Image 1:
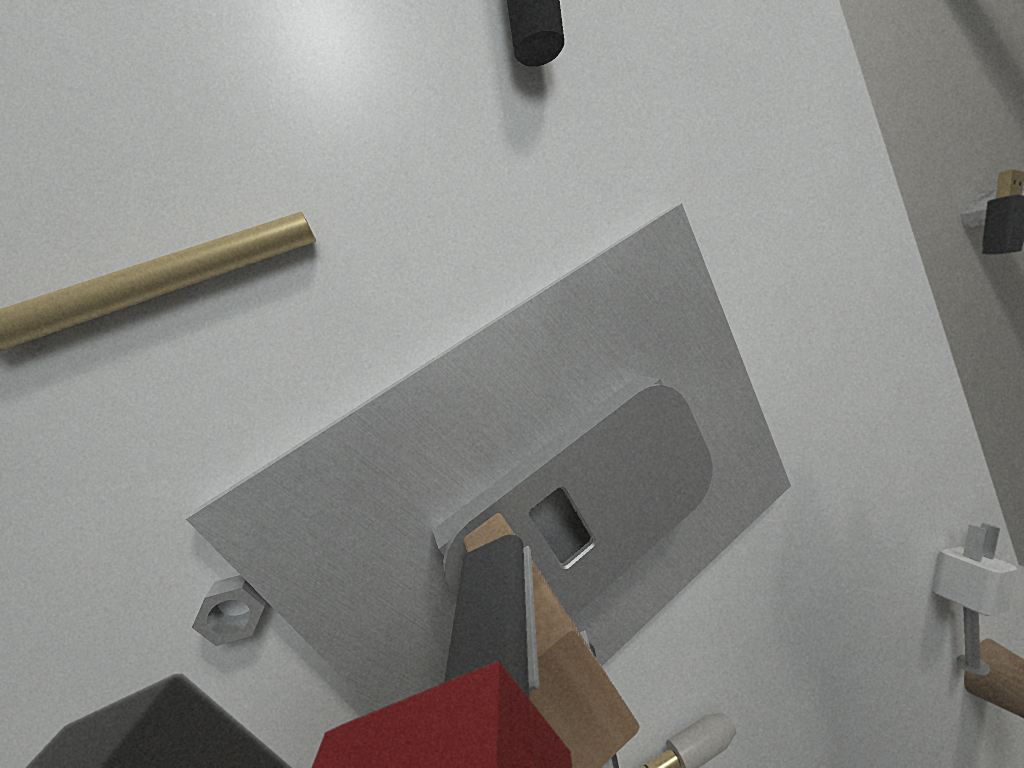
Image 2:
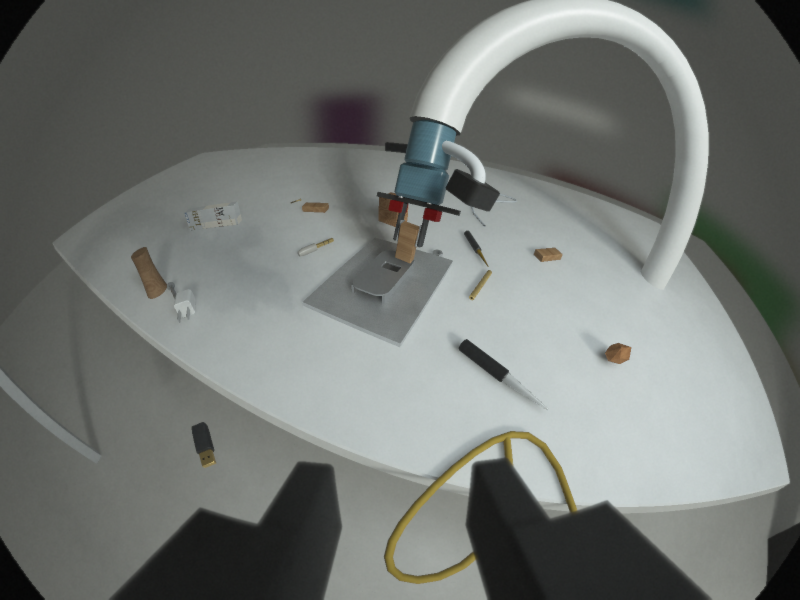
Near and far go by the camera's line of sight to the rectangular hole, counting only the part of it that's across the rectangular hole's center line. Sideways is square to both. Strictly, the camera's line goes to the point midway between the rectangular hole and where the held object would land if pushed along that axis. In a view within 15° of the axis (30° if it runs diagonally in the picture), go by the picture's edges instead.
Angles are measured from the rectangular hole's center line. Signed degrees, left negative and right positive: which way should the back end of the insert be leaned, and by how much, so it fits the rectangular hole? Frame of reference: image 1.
+2°

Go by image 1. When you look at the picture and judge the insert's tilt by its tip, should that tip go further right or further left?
The tip should go further left.

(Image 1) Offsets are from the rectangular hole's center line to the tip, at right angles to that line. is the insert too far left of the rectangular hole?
yes

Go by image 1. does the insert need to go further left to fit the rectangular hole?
no

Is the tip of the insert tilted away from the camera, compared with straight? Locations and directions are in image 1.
Yes

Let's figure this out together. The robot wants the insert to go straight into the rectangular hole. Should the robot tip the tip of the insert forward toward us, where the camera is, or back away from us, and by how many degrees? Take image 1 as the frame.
Forward toward us, 6 degrees.
